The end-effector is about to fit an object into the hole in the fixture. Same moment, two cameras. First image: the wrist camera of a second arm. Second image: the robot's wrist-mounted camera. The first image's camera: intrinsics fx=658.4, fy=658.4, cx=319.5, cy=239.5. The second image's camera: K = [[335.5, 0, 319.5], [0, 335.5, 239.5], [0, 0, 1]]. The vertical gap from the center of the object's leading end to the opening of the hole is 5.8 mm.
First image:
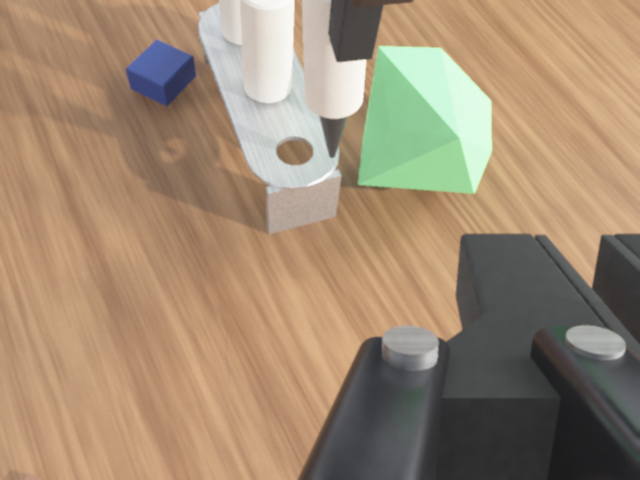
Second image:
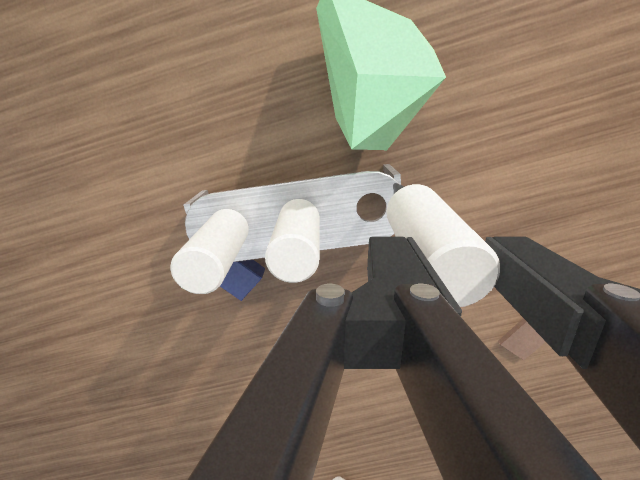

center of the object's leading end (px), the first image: (332, 155)
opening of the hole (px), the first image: (294, 150)
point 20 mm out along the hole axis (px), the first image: (296, 112)
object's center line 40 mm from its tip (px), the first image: (334, 72)
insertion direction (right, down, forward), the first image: [-0.06, 0.53, 0.85]
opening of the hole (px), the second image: (371, 207)
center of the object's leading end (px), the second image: (395, 185)
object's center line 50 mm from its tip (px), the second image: (430, 234)
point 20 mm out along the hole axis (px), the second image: (378, 222)
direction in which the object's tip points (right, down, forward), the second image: [0.00, -0.43, 0.90]
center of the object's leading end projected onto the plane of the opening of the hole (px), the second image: (392, 182)
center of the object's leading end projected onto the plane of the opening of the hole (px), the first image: (330, 165)

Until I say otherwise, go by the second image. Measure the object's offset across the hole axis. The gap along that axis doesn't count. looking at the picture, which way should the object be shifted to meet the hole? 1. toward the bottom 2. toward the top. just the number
1

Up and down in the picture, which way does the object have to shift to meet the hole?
Down

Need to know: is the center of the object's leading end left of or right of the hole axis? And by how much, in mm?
right, 8.8 mm

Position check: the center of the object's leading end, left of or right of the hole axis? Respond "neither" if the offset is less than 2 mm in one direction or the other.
right

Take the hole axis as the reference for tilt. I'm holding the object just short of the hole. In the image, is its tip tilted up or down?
Up

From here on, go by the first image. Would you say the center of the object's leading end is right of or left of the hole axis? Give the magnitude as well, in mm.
right, 13.5 mm

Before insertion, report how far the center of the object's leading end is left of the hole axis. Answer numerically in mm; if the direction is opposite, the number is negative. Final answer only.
-13.5
